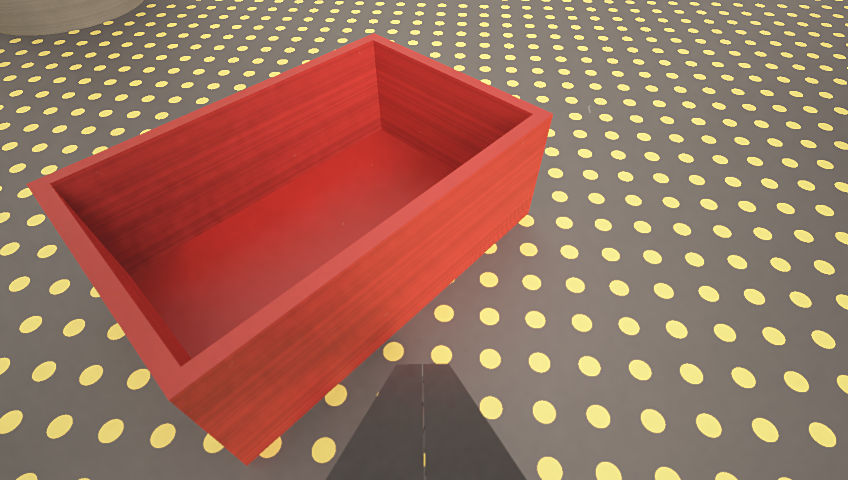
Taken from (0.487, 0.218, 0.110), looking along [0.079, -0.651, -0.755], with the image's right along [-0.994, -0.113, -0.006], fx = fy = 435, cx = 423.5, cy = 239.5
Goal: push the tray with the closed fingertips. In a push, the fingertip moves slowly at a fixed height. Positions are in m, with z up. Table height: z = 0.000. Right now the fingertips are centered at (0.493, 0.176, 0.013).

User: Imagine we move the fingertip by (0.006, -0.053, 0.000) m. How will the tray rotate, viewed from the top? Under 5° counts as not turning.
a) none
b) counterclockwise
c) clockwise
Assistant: b

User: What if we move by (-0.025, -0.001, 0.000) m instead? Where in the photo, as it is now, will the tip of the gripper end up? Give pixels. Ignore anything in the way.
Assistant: (534, 384)

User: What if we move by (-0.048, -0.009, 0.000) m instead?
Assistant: (630, 361)
